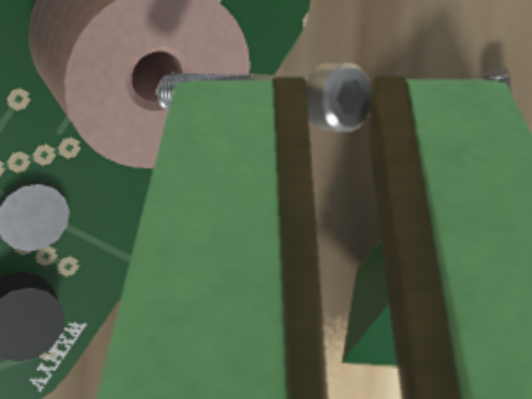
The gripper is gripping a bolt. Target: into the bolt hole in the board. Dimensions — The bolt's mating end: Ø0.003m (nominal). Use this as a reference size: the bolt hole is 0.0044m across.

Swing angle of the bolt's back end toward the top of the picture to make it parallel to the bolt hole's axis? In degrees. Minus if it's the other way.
-15
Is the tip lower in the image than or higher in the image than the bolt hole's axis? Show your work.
Tip at (171, 91), bolt hole at (159, 78)
Gap along the axis ≈ 4.8 mm
Pushed straight in, it lands at (152, 71)
Its miss has a component of 8.2 px toward the top of the picture
Scale that way ≈ 11.44 px/mm
Offset = 8.2 / 11.44 = 0.7 mm
=> Higher
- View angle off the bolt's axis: 37 degrees
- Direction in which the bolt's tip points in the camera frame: [-0.64, -0.02, 0.77]
